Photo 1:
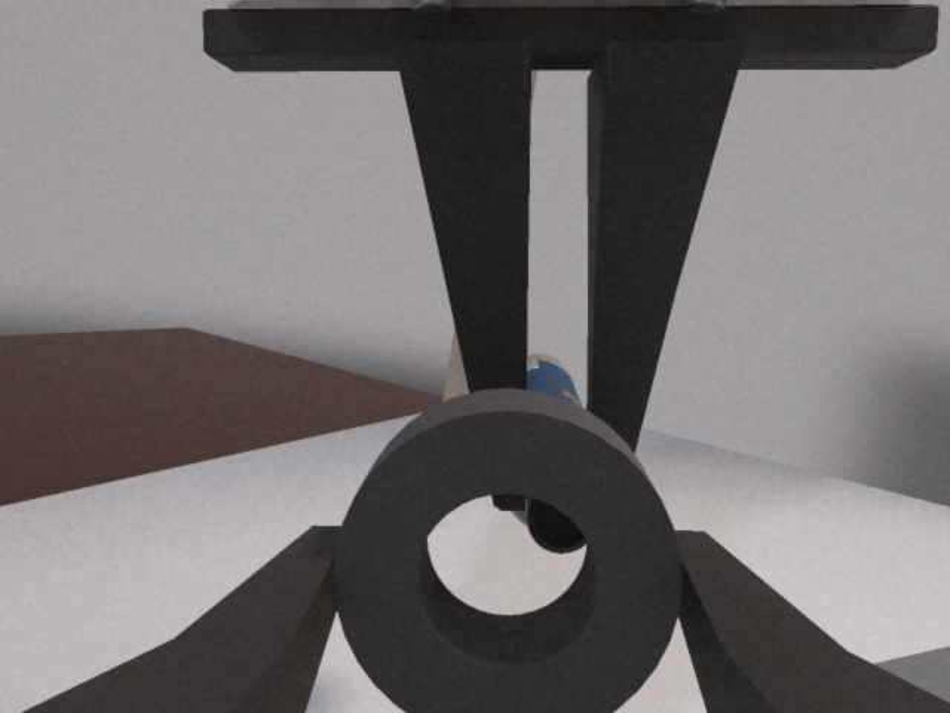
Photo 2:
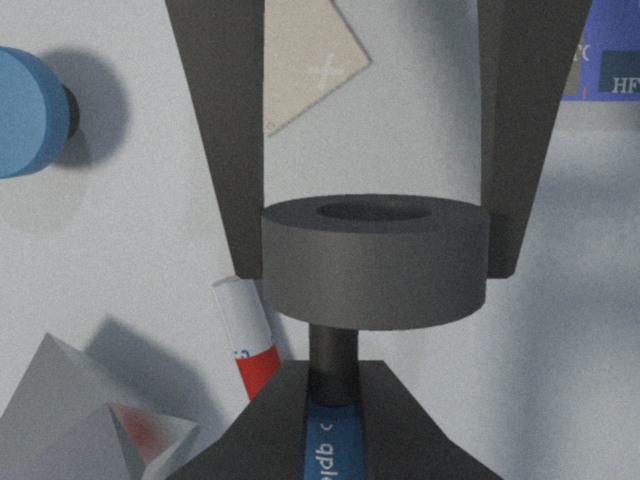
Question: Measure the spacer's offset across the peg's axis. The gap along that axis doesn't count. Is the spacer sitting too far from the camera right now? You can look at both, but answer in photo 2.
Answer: Yes

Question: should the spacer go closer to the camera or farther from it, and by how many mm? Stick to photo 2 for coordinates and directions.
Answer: closer to the camera, 2.3 mm

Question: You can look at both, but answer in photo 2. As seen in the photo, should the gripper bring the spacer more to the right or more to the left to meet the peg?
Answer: It should bring it more to the left.

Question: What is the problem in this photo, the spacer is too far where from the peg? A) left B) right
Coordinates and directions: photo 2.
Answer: B

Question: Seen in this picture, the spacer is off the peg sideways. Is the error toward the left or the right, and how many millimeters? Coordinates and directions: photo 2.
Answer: Toward the right, 7.0 mm
